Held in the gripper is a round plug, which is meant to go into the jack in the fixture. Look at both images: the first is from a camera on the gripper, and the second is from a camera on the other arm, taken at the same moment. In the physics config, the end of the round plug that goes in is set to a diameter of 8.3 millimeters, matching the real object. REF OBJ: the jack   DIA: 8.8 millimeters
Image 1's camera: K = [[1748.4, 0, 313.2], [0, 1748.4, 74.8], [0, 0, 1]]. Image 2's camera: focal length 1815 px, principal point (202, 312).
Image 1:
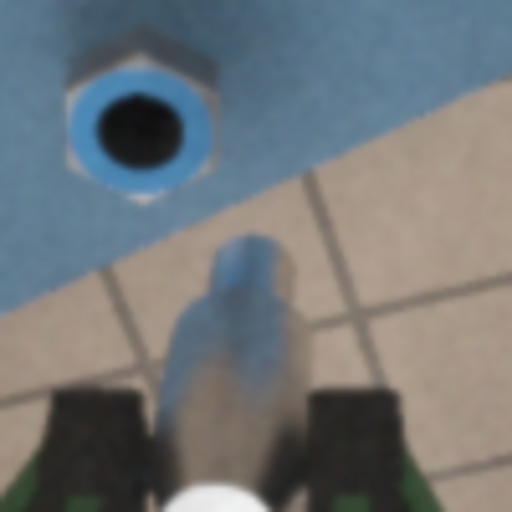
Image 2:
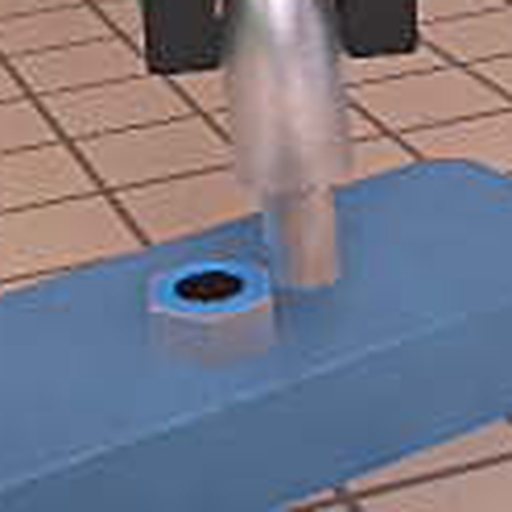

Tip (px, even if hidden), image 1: (254, 262)
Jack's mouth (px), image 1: (140, 132)
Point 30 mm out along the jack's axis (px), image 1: (108, 310)
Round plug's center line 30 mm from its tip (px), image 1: (226, 462)
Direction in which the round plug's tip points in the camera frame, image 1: [0.05, -0.46, 0.89]
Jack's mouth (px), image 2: (209, 286)
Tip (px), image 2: (306, 281)
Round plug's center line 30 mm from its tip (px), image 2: (279, 31)
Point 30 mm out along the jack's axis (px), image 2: (190, 51)
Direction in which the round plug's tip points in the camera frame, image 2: [0.12, 0.89, 0.45]
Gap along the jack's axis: 5.3 mm
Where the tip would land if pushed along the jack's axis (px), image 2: (308, 322)
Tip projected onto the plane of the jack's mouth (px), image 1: (256, 233)
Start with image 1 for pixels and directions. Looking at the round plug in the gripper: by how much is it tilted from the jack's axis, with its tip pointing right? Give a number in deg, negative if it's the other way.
3
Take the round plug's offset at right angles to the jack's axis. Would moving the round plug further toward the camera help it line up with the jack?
Yes
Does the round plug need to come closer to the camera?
Yes.
